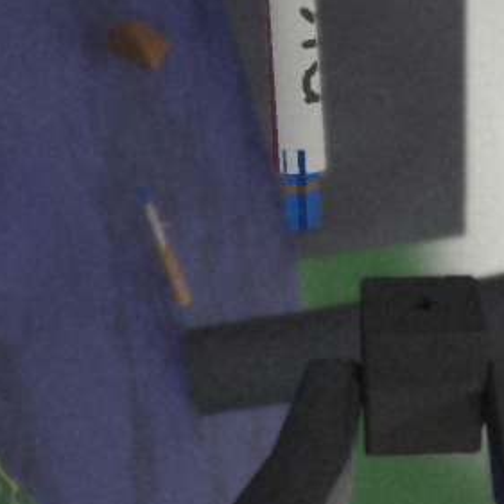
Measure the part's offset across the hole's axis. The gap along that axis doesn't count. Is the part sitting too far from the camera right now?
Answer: No

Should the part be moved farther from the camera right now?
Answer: Yes

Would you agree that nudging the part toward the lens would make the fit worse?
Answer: Yes

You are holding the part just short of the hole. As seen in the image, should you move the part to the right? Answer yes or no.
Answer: Yes

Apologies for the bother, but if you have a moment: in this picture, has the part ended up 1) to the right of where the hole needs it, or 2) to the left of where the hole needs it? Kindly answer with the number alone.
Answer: 2
